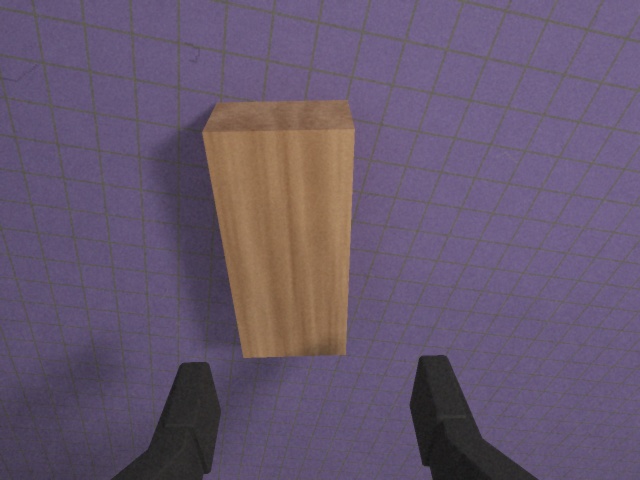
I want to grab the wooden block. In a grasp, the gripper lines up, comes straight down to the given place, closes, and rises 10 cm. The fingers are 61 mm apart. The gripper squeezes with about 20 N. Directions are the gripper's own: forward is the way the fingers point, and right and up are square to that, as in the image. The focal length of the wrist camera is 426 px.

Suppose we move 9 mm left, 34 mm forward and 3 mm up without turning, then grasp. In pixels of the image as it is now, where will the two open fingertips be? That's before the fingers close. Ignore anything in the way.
[206, 301] and [372, 297]

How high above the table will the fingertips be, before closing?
19 mm

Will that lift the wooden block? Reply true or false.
true

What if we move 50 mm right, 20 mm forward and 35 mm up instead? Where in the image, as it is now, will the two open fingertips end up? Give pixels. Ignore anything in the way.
[377, 254] and [579, 250]

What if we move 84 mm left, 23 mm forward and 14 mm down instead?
[1, 361] and [169, 356]
